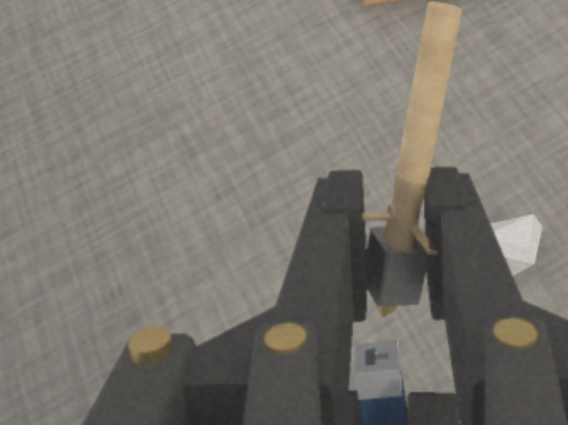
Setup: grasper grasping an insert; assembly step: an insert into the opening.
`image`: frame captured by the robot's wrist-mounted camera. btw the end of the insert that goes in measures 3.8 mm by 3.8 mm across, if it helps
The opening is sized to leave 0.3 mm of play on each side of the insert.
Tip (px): (385, 312)
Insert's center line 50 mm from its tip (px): (436, 47)
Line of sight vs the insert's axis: 57°
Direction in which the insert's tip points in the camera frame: [-0.16, 0.96, 0.24]
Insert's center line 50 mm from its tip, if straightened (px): (346, 48)
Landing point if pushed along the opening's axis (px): (389, 335)
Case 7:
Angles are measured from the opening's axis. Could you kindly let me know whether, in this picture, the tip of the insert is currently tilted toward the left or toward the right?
The tip is tilted toward the left.
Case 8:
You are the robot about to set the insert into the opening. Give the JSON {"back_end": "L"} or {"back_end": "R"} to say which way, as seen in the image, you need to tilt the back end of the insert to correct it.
{"back_end": "L"}
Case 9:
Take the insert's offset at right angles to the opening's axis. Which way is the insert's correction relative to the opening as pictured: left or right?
Left
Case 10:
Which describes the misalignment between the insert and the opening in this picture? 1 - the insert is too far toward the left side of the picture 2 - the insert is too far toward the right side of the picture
2
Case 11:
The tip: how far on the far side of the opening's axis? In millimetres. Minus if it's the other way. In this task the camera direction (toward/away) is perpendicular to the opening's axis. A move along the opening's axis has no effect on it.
4.9
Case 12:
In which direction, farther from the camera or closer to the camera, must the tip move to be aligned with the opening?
Closer
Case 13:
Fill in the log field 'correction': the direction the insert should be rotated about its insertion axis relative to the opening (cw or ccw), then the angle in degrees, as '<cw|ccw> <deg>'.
cw 20
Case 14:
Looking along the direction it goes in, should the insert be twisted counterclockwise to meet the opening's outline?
No.
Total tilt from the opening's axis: 17°
